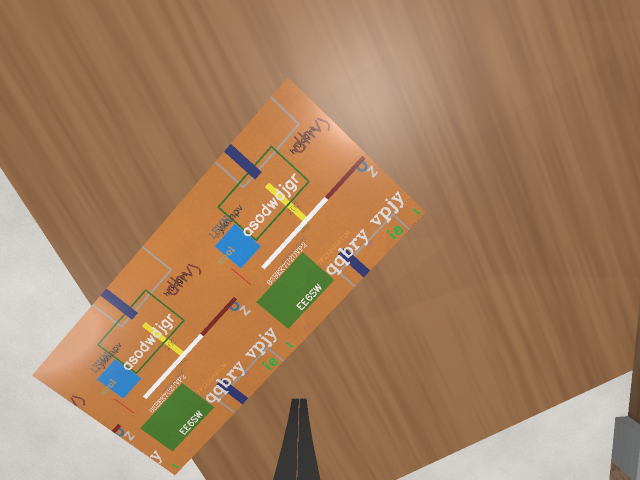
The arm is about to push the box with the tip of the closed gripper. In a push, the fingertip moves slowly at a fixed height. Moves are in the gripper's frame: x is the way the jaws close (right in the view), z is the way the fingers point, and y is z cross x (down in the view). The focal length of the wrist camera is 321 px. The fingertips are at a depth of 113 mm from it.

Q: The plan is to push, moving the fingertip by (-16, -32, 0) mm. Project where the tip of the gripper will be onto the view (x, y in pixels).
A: (252, 318)

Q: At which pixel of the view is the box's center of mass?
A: (241, 274)

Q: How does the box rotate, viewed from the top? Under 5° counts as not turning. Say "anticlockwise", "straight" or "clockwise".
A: straight
